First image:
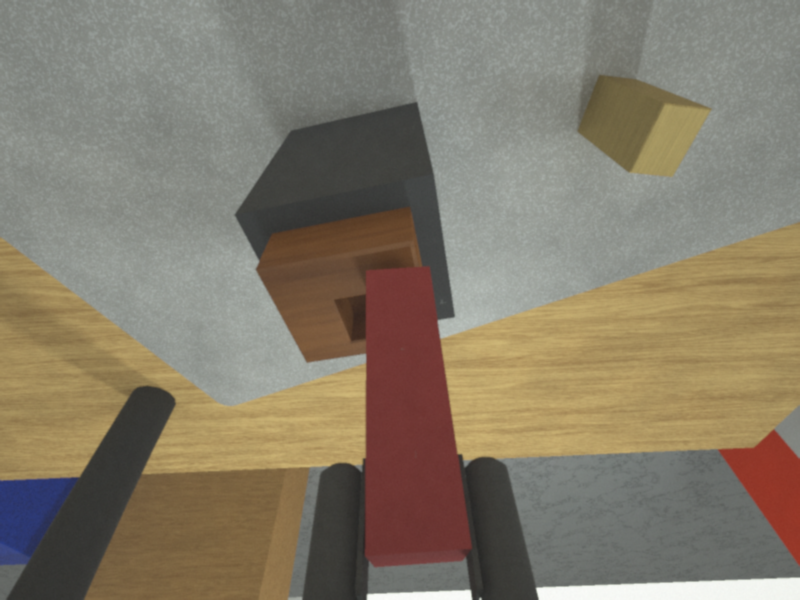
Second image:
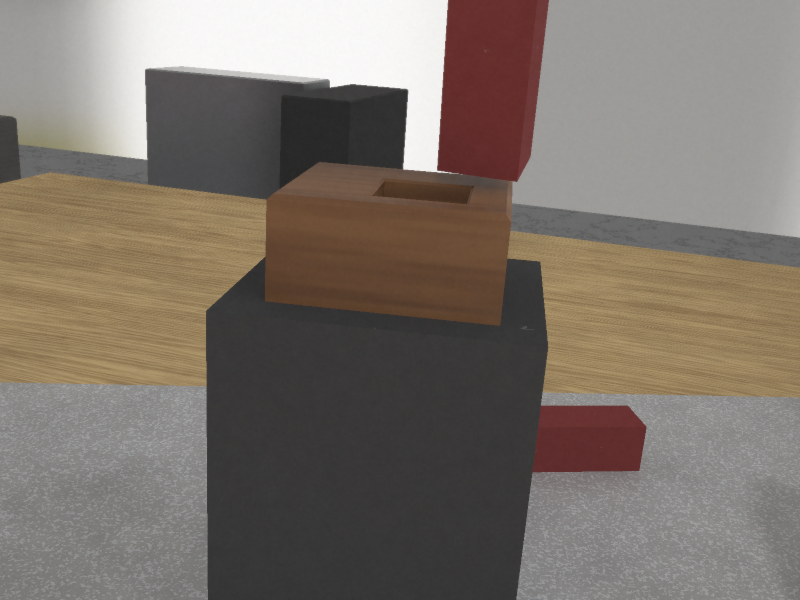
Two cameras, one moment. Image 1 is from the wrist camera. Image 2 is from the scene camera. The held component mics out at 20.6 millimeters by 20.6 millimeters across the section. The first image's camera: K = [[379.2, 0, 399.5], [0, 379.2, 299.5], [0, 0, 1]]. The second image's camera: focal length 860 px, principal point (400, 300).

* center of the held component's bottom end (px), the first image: (399, 289)
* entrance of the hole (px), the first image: (370, 317)
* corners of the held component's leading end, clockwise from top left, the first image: (366, 270), (429, 266), (428, 306), (372, 310)
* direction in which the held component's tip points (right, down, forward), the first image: [-0.06, -0.76, 0.64]
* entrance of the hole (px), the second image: (423, 190)
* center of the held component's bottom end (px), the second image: (485, 163)
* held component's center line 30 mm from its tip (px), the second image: (495, 46)
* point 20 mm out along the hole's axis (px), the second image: (429, 108)
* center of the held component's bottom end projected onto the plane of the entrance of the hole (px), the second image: (483, 184)
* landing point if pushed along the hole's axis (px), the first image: (398, 279)
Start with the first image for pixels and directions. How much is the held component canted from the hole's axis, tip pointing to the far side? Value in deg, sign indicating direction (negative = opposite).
-10
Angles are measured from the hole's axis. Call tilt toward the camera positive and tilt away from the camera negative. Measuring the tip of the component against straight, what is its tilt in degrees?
+10°
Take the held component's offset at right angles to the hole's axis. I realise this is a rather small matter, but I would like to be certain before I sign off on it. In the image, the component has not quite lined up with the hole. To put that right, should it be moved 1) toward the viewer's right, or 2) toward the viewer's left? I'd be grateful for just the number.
2
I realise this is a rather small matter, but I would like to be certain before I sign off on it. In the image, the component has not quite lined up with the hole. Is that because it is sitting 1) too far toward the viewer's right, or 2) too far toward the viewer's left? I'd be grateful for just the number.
1
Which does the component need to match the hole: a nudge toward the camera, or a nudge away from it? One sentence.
It needs a nudge away from the camera.
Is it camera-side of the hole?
Yes.
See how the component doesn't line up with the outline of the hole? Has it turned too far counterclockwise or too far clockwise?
clockwise
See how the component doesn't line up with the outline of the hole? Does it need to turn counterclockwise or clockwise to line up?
counterclockwise
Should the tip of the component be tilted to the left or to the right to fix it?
The tip should be tilted to the right.
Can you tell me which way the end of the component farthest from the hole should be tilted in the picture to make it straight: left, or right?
Left
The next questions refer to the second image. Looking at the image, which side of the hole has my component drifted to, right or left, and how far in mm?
Right, 15.1 mm
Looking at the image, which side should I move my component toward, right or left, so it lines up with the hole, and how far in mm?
Left, 15.1 mm
